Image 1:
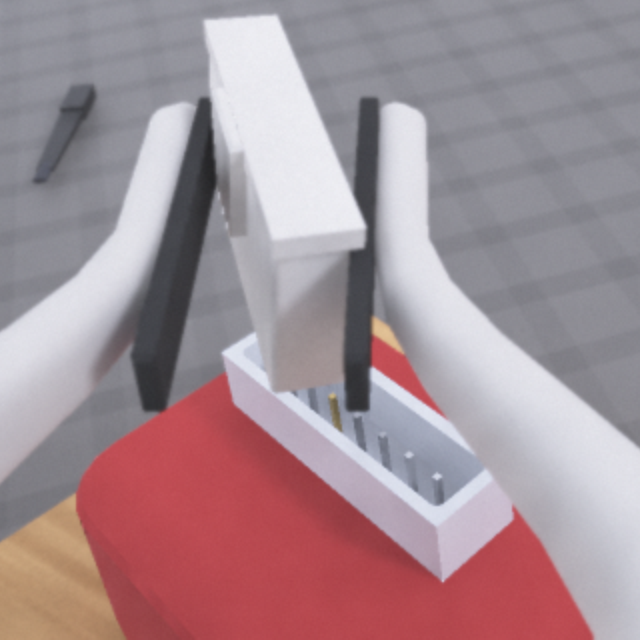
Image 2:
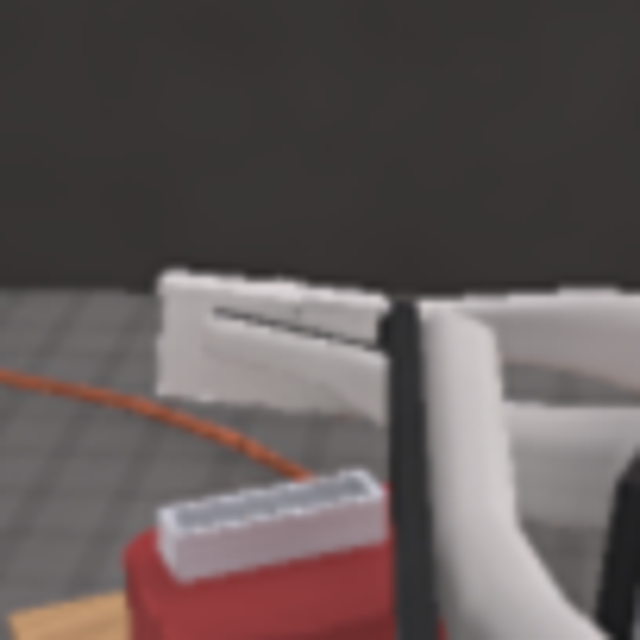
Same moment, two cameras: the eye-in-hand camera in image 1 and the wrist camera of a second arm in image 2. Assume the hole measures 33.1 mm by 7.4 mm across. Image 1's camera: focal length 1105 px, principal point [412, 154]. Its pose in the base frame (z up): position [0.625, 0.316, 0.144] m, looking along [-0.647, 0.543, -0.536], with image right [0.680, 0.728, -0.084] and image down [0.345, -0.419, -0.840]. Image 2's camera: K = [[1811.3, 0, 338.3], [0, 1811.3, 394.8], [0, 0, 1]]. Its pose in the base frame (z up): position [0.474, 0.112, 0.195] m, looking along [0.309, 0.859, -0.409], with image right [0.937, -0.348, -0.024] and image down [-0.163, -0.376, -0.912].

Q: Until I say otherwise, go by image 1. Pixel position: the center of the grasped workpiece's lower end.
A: [272, 267]
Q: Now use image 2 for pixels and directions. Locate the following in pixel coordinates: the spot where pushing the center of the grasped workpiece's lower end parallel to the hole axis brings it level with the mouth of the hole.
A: [268, 519]
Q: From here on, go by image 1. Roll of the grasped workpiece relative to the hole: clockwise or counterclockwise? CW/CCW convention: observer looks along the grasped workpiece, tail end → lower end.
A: clockwise
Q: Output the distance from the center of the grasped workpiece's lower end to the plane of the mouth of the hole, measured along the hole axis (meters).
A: 0.021
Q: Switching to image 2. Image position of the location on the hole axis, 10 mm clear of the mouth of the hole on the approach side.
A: [270, 447]
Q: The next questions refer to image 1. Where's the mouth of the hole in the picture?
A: [355, 404]
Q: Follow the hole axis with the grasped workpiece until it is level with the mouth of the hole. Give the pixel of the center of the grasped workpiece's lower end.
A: [302, 420]
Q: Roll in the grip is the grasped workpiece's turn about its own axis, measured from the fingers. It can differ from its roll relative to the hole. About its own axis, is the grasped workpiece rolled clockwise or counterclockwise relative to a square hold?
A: counterclockwise
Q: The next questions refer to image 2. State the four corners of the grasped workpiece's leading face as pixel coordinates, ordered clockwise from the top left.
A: [164, 384], [367, 407], [364, 419], [156, 395]
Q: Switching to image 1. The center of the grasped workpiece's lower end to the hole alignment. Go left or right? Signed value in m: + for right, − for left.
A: 0.006
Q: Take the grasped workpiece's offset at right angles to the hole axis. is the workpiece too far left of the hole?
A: yes
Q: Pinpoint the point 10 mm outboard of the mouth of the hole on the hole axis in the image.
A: [344, 335]
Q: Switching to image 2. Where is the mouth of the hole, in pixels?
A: [272, 502]
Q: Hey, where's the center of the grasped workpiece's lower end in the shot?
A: [263, 401]
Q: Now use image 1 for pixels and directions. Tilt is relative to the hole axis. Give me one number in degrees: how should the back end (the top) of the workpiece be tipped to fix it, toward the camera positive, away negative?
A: -5°
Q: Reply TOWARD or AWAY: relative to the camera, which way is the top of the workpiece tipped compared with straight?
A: TOWARD
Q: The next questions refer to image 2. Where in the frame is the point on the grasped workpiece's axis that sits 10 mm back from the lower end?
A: [268, 339]
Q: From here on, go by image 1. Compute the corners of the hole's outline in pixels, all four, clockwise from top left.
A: [239, 352], [289, 320], [489, 466], [437, 509]
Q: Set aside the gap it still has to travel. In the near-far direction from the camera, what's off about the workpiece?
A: It's too near the camera.
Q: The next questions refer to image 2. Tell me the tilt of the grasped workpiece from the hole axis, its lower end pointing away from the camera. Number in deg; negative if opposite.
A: -7
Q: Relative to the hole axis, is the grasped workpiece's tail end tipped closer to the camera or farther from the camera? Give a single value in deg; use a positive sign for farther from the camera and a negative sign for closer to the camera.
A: 7
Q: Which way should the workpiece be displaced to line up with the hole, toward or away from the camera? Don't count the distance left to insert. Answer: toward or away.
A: away
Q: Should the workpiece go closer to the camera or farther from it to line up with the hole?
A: Farther
